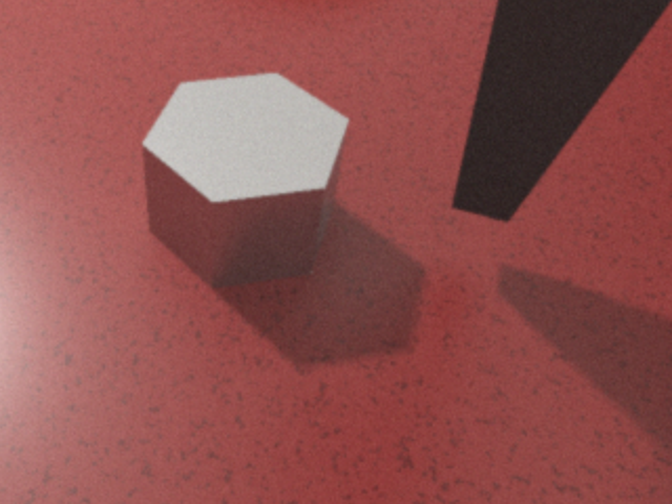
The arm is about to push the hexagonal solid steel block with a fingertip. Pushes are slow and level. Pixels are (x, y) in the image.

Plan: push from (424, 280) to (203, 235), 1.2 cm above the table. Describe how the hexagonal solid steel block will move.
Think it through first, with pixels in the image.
In the image, it goes mostly left.
The center of mass is at (244, 177). Projected to the push's height, it's at (244, 187).
The push's line passes below the center of mass.
Pushing left, below the center of mass, turns it clockwise.
Answer: It slides, and turns clockwise by about 40° (seen from above).
